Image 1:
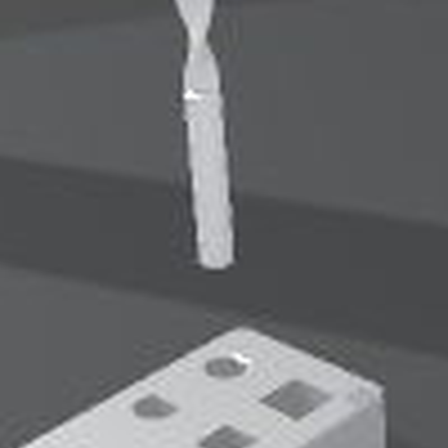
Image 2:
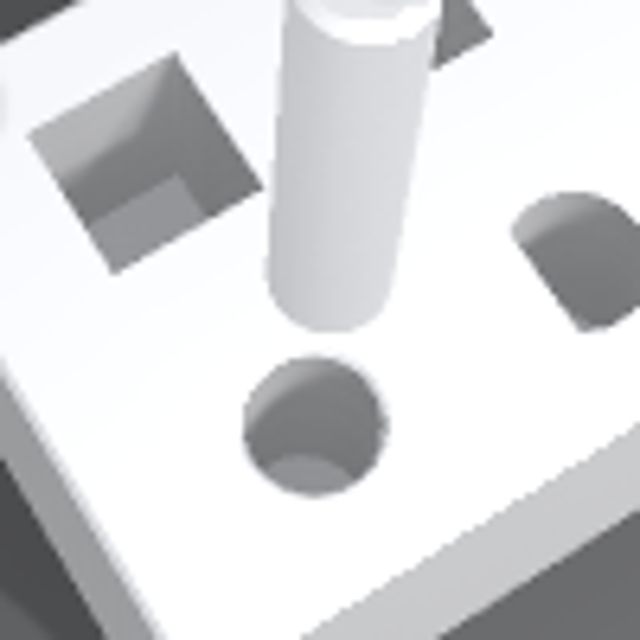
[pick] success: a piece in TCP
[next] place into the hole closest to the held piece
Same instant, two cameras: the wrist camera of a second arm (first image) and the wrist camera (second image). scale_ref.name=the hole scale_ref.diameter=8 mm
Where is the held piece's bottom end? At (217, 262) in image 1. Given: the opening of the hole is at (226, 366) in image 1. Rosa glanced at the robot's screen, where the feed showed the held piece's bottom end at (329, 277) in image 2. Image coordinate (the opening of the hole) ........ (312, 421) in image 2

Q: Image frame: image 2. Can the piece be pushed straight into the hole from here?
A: Yes. It's lined up and straight, so push it straight in.
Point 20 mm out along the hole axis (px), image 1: (219, 275)
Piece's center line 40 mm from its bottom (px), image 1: (199, 60)
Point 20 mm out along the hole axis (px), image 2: (324, 296)
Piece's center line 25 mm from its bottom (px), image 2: (355, 66)
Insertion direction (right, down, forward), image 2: [0.00, 0.53, 0.85]
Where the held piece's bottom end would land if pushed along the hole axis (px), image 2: (315, 421)
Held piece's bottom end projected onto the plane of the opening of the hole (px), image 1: (225, 366)
